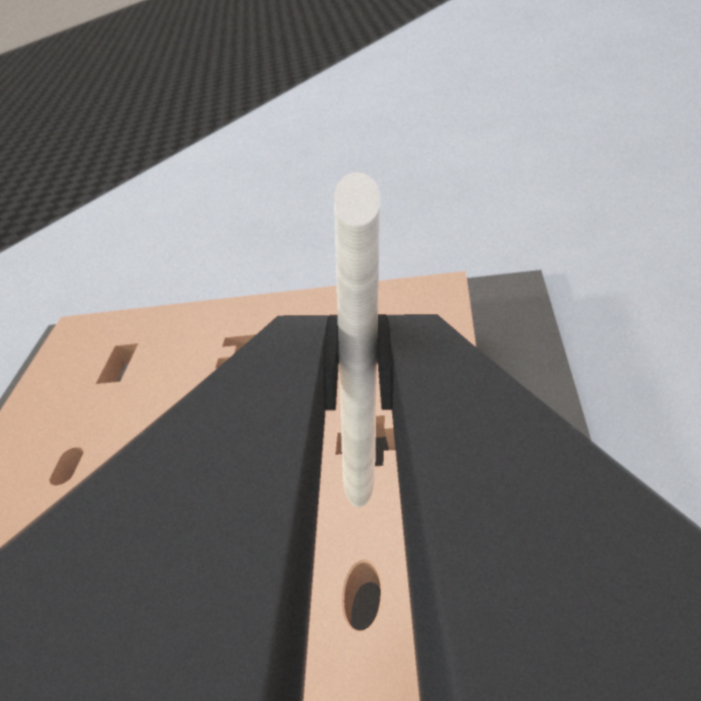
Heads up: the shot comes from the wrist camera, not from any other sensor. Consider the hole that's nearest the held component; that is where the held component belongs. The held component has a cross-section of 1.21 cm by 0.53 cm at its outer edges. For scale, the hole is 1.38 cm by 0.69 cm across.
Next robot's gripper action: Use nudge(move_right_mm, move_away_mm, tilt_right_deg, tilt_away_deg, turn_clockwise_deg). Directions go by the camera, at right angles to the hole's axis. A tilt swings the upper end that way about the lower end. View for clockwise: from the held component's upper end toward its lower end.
nudge(-5.2, -3.6, -9, 4, 3)
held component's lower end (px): (358,476)
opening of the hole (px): (362,594)
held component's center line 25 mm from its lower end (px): (358,366)
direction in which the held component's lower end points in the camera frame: [-0.01, 0.74, 0.67]
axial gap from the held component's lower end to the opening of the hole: 28 mm
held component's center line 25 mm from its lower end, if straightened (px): (328,363)
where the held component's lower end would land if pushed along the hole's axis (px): (383,569)
